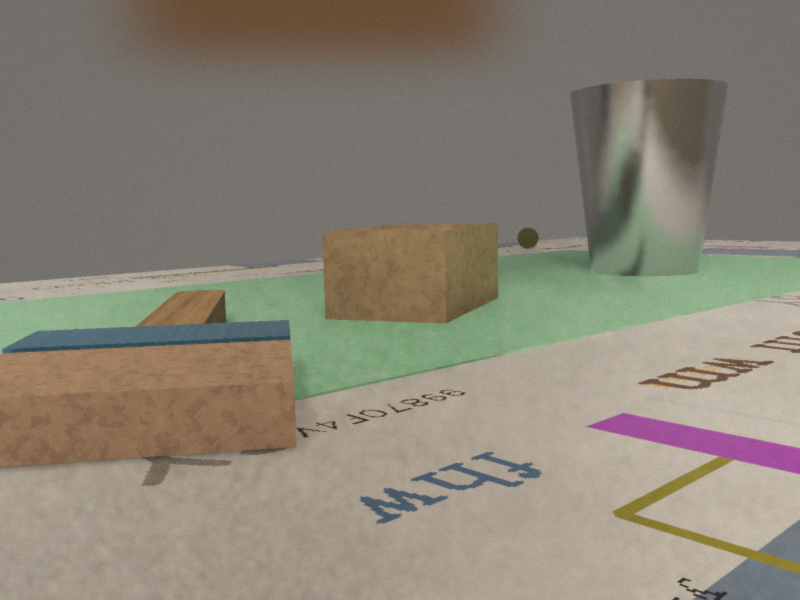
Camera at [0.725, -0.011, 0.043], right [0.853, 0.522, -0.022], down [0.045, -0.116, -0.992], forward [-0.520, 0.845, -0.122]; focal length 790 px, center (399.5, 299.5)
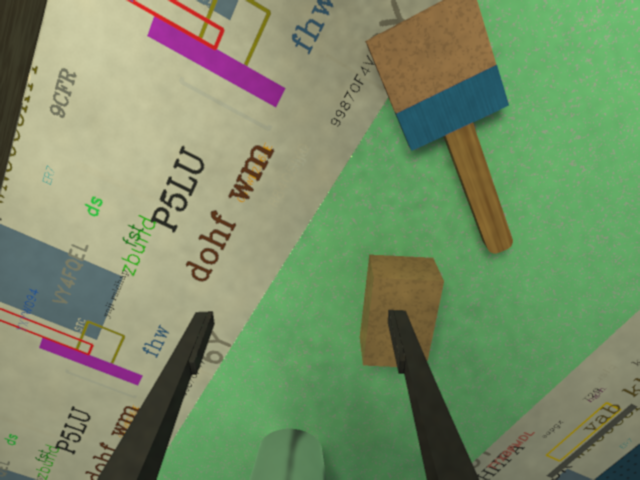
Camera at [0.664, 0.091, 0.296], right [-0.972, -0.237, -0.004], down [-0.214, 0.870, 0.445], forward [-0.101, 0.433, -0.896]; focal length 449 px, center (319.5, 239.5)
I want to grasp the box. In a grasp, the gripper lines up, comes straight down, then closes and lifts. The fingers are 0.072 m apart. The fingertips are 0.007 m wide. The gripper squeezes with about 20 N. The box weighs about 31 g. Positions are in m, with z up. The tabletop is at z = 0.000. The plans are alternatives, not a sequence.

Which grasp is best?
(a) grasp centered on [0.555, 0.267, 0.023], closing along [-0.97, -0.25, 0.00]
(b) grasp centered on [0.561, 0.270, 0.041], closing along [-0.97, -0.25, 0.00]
(a)

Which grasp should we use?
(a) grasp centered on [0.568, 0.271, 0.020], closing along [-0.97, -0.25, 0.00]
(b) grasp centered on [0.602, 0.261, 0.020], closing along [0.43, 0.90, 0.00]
(a)

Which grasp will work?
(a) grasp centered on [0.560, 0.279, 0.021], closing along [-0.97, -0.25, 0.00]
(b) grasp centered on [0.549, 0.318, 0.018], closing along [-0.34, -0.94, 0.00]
(a)

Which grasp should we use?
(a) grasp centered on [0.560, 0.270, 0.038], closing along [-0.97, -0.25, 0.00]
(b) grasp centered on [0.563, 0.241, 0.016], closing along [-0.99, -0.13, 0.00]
(b)

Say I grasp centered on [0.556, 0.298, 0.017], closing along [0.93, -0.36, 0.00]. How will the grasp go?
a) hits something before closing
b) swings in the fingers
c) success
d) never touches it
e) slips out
e

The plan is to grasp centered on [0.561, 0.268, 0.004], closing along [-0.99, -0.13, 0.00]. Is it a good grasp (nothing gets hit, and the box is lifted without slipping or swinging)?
Yes

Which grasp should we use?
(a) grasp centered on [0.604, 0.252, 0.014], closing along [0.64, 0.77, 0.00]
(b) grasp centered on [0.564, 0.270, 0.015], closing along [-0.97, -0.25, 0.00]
(b)
